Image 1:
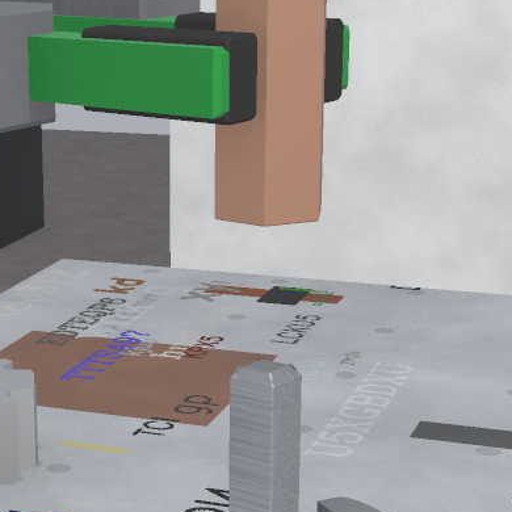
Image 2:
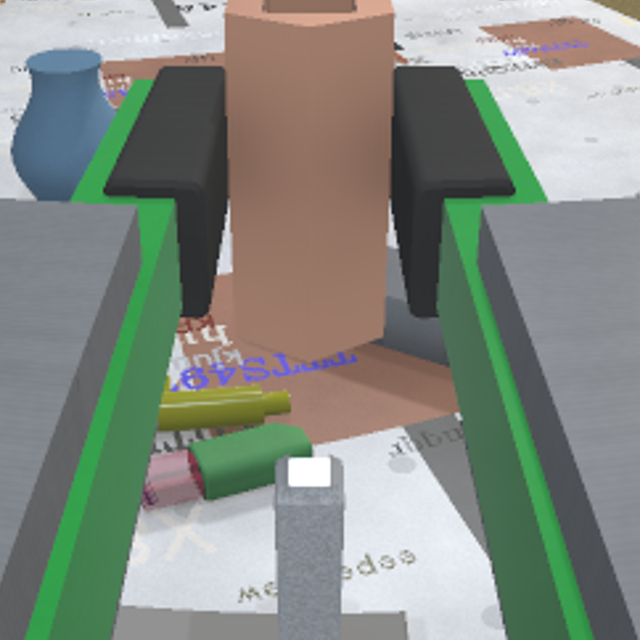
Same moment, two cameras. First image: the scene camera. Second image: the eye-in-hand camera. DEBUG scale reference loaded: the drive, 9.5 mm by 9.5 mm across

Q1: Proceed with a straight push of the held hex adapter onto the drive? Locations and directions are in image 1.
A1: Yes. It's lined up and straight, so push it straight on.
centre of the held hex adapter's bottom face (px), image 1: (268, 214)
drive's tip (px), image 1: (266, 365)
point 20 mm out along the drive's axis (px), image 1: (267, 255)
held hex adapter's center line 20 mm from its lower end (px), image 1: (270, 97)
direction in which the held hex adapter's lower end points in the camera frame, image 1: [0.03, 0.95, 0.30]
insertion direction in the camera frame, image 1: [0.03, 0.95, 0.30]
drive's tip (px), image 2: (309, 471)
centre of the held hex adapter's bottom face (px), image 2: (309, 315)
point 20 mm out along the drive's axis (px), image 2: (309, 361)
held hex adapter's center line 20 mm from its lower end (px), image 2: (309, 172)
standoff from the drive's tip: 27 mm
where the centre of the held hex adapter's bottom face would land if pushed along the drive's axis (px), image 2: (309, 471)
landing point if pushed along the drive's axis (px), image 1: (266, 365)
